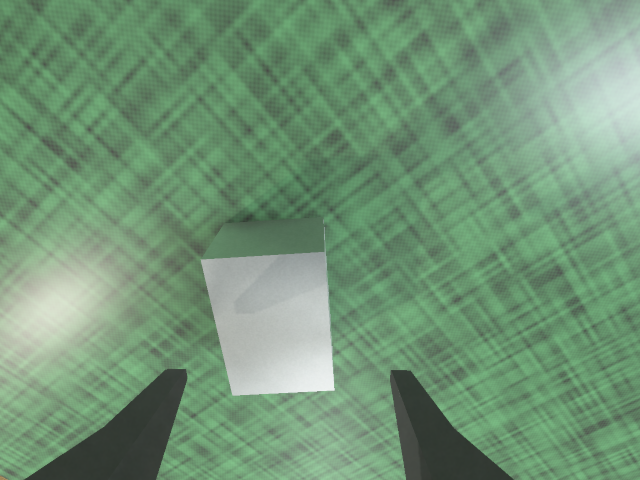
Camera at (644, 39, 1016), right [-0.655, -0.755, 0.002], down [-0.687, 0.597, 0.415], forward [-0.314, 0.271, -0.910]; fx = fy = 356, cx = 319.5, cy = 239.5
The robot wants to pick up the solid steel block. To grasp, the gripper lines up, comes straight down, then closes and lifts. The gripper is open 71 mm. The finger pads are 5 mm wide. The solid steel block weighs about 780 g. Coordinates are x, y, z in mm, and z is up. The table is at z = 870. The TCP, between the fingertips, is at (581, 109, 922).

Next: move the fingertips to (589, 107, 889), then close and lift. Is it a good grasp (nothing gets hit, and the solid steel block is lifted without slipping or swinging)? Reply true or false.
true

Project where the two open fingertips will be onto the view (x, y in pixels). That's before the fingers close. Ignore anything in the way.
(200, 299) and (367, 300)
